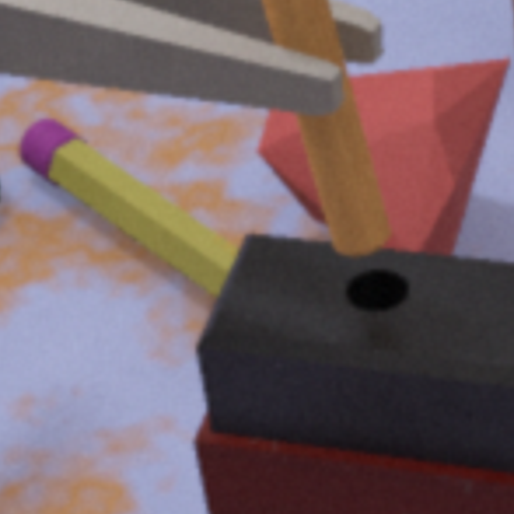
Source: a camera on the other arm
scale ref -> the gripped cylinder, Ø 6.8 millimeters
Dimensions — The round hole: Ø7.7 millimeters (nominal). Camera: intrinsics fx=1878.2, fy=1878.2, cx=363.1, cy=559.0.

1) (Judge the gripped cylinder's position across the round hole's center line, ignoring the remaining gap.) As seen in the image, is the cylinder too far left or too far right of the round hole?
Too far left
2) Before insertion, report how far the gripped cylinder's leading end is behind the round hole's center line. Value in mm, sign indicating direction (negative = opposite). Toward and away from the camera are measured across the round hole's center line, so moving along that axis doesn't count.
-1.1
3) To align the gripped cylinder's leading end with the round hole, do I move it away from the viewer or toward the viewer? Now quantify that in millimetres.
1.1 mm away
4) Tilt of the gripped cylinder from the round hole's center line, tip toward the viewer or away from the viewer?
toward
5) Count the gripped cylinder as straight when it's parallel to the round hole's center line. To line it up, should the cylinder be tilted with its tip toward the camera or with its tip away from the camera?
Tilt it 15° with its tip away from the camera.
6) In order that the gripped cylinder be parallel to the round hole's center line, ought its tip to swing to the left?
yes
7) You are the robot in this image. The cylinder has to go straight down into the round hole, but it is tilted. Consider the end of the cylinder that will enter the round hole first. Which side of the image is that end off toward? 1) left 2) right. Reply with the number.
2
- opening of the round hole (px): x=377, y=290
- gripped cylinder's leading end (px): x=364, y=245
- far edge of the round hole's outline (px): x=375, y=269
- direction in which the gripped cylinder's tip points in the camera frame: [0.25, 0.79, 0.55]
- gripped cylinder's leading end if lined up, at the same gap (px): x=372, y=238
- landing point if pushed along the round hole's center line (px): x=368, y=297
